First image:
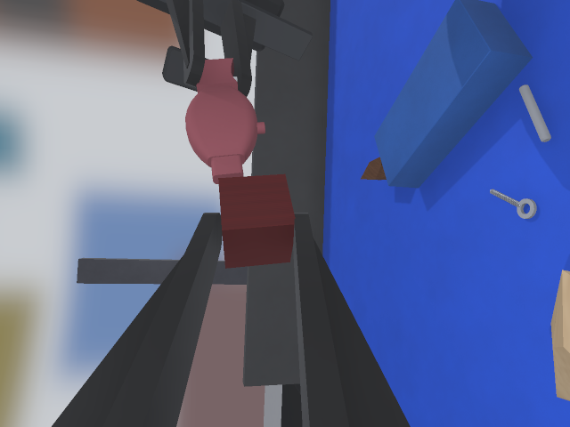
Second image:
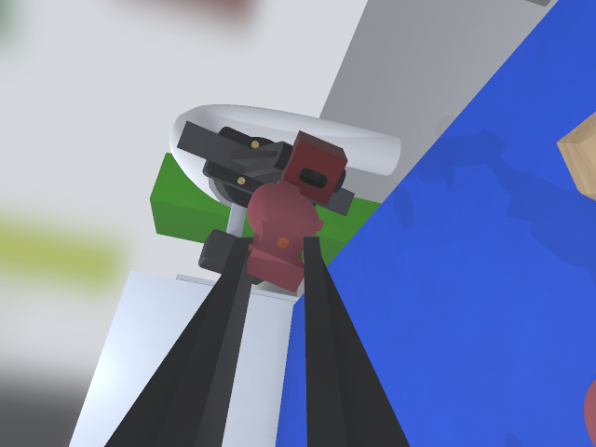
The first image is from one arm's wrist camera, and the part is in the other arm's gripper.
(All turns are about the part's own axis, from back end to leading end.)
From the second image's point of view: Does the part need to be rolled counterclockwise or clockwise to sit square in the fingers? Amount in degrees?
counterclockwise, 26°
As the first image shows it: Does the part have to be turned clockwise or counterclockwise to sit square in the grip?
clockwise
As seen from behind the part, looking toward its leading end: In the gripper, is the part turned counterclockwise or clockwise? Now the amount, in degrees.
clockwise, 26°
